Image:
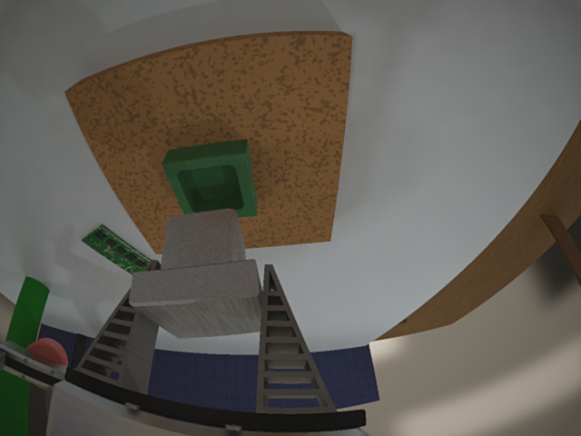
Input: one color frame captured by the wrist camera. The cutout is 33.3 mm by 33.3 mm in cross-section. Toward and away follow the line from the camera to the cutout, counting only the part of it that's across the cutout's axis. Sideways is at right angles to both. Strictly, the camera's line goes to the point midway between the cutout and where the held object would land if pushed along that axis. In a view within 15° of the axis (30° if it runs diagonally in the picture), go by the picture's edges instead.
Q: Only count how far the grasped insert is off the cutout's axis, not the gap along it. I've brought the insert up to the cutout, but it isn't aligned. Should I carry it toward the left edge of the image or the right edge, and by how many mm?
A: The left edge, 2.3 mm
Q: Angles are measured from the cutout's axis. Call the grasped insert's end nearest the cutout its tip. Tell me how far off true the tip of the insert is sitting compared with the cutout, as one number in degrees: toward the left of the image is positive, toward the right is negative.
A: 5.4°
